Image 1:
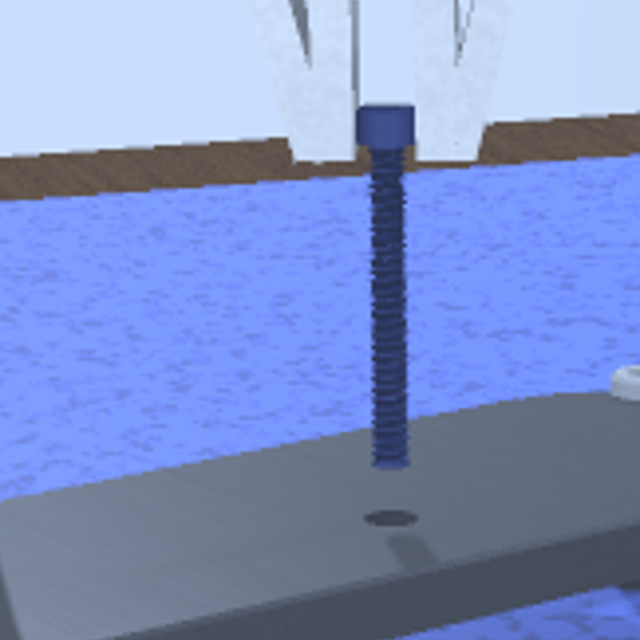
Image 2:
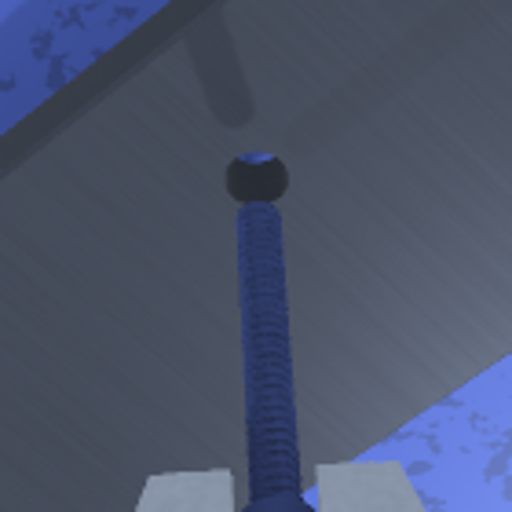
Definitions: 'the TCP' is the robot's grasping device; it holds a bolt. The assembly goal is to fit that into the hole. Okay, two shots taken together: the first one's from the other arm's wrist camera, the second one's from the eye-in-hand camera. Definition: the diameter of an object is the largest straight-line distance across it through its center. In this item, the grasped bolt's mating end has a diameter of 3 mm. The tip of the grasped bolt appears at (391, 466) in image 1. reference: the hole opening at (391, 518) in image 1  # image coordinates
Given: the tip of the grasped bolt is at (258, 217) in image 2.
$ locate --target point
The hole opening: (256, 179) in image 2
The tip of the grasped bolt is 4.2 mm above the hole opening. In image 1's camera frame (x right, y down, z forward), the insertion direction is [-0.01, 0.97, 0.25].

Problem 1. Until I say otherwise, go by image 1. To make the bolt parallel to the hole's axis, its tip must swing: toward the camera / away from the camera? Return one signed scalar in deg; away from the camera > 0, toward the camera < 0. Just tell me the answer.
5

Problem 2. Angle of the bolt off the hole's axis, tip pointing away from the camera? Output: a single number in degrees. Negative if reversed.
-5

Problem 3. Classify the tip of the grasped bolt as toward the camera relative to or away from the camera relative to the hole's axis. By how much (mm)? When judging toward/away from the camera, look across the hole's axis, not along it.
0.0 mm
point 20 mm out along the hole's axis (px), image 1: (389, 264)
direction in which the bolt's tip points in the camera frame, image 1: [0.00, 0.99, 0.16]
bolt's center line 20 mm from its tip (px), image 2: (273, 457)
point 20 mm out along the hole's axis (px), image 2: (266, 383)
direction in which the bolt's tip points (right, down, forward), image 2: [0.00, -0.53, 0.85]
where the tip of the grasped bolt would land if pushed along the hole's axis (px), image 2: (256, 178)
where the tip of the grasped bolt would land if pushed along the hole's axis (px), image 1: (391, 518)

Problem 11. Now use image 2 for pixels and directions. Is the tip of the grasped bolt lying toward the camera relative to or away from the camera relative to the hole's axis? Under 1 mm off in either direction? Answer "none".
none

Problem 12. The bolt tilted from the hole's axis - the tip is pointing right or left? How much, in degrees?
left, 1°
